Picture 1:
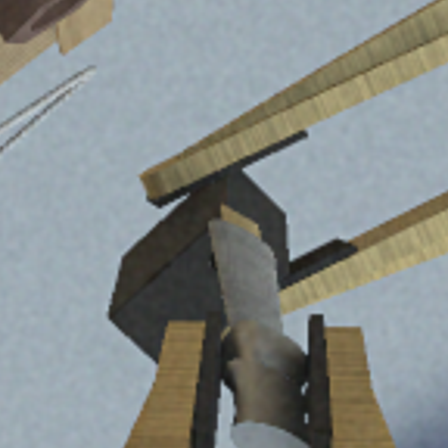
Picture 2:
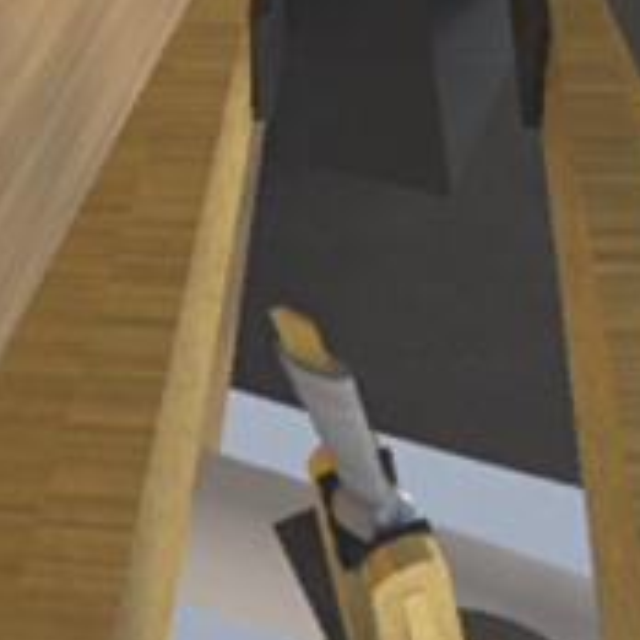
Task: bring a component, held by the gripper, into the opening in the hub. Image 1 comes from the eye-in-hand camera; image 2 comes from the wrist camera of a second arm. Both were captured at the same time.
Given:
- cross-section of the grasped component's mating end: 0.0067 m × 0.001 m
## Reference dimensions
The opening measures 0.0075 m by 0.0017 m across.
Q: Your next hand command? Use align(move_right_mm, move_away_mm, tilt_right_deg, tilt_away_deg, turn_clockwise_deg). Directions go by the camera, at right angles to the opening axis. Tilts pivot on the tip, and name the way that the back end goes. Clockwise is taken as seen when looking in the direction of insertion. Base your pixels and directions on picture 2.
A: align(16.1, 6.1, -4, 4, 13)

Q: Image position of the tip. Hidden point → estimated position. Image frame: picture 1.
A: [237, 216]

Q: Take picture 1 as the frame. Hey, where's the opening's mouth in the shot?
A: [224, 272]

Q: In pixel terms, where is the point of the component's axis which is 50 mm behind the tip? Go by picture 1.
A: [265, 385]

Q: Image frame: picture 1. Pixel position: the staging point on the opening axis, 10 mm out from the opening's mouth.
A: [223, 295]

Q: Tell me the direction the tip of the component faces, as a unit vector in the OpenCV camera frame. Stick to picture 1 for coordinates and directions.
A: [-0.10, -0.47, 0.88]

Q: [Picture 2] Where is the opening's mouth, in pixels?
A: [406, 130]

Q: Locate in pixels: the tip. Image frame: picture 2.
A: [294, 316]

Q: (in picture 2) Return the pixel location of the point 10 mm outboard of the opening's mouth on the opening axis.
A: [415, 189]

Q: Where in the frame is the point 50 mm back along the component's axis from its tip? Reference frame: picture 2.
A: [381, 526]

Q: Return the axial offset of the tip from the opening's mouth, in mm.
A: 21 mm

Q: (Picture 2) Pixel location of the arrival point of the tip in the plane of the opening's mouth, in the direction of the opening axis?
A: [263, 205]

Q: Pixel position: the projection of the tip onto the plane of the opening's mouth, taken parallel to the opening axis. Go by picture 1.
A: [239, 174]

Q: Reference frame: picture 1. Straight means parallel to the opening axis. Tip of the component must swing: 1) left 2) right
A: 2

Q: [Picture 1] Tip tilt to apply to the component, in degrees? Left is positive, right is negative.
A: -5°

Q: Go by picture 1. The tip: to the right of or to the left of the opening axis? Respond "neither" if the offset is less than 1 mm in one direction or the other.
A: Right

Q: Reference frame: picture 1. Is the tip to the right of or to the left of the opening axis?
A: Right
